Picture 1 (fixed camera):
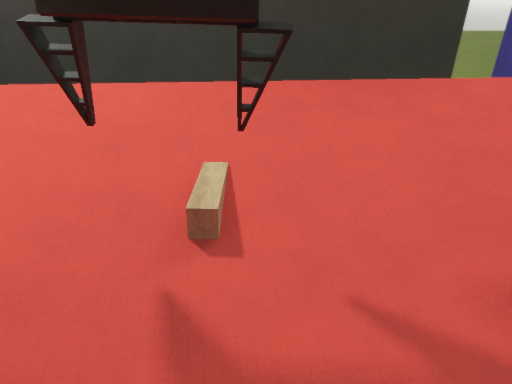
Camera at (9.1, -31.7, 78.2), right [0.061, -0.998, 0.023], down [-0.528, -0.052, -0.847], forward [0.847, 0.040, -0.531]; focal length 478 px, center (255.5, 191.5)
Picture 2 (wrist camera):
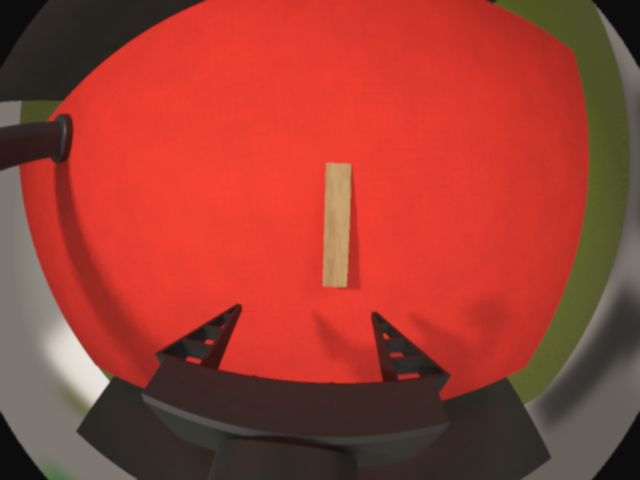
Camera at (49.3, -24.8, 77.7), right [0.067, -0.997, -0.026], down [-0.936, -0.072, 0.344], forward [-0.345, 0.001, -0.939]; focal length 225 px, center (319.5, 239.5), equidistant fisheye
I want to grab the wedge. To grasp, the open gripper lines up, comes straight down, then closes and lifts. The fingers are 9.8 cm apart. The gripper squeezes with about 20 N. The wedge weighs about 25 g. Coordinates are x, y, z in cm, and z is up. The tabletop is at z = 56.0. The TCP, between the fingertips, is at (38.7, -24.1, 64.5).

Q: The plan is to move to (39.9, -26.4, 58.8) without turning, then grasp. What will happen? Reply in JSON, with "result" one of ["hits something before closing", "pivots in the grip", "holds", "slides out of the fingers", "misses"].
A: {"result": "misses"}
